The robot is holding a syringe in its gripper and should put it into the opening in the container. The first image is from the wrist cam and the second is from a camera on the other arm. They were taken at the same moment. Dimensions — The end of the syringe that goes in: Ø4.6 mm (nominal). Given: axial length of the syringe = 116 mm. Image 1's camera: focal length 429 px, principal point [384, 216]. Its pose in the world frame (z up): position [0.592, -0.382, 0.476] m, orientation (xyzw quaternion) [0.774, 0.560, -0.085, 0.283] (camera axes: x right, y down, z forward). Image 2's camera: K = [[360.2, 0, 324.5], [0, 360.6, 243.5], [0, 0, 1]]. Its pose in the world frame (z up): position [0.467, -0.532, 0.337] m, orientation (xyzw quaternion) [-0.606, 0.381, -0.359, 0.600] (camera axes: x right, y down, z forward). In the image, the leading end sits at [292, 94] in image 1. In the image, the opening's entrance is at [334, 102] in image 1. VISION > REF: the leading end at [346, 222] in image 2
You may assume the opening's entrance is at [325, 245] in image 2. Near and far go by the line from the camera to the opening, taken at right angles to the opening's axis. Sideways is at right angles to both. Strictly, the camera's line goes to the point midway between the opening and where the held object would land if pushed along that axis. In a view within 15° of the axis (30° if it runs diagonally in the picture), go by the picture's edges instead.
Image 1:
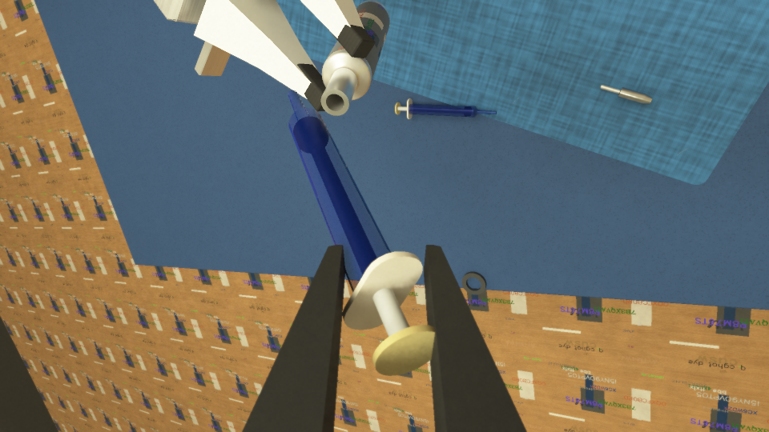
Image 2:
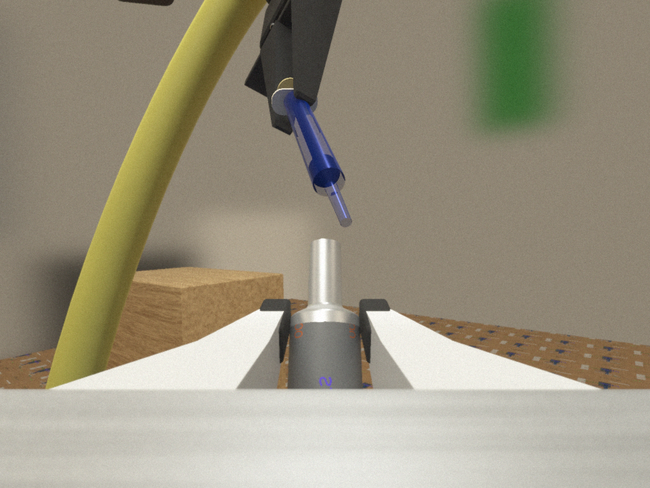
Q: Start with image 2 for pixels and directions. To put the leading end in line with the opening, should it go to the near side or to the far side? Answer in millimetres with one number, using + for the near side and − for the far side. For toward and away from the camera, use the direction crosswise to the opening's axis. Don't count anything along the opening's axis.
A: -14.7

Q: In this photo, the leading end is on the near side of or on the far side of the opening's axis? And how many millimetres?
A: near side, 14.7 mm

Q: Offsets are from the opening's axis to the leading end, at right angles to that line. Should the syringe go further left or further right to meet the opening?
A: left

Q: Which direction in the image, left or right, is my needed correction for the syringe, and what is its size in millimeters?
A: Left, 6.9 mm

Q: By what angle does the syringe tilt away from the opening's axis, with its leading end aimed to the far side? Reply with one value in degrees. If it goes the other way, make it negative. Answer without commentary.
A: -22.9

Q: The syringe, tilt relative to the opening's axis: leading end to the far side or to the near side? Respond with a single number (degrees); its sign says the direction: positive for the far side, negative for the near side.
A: -22.9
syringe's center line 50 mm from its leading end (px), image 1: [325, 166]
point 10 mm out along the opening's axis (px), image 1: [329, 114]
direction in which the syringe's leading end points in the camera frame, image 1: [-0.34, -0.63, 0.70]
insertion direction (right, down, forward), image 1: [0.11, -0.64, 0.76]
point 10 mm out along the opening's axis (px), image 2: [325, 220]
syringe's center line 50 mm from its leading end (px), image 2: [314, 147]
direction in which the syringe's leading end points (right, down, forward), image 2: [0.22, 0.65, -0.73]
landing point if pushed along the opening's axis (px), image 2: [346, 225]
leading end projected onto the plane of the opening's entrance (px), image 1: [293, 93]

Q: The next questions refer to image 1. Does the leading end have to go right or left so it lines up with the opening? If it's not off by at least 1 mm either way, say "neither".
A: right
